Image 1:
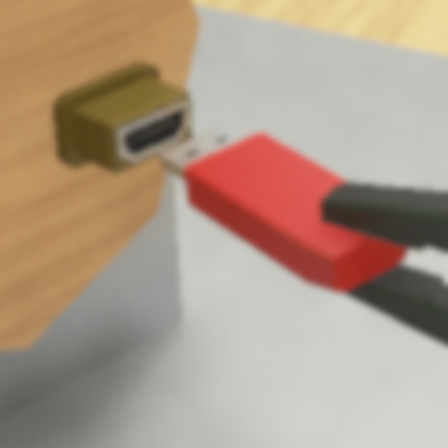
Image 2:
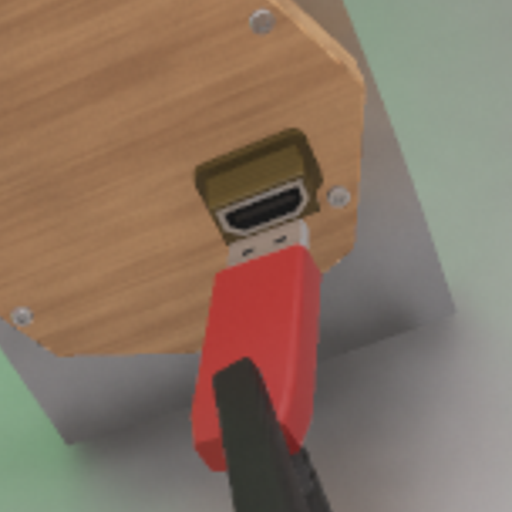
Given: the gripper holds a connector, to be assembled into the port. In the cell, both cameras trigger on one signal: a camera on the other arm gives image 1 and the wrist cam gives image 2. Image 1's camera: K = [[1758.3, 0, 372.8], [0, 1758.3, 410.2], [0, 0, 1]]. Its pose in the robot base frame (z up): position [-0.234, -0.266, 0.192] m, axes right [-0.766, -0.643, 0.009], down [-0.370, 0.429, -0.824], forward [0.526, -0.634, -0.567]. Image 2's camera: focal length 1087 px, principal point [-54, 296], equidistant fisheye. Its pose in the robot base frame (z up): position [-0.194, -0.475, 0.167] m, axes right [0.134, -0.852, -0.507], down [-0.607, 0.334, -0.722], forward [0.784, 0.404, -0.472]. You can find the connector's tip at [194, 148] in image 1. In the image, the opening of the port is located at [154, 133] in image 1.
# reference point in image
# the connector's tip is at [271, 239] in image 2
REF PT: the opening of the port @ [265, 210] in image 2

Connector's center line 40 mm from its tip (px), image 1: [342, 240]
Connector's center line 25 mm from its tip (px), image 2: [260, 340]
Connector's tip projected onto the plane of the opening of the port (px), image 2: [265, 210]
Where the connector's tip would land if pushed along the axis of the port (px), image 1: [155, 132]
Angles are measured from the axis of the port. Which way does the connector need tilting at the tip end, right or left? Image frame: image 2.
Left
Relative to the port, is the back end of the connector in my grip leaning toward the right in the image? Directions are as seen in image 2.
No
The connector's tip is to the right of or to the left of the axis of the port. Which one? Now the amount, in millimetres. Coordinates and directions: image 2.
Right, 0.1 mm
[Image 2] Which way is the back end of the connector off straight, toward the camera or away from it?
Away from the camera, by 2°.
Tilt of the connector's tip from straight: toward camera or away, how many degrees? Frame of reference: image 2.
Toward, 2°
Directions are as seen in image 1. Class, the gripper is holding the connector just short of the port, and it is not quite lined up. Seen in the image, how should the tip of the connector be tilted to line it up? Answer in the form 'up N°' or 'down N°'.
down 6°
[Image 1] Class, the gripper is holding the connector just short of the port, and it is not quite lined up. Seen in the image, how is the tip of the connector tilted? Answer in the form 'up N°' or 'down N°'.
up 6°
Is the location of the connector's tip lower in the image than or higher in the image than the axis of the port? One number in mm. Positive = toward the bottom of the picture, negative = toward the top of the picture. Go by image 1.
-0.1
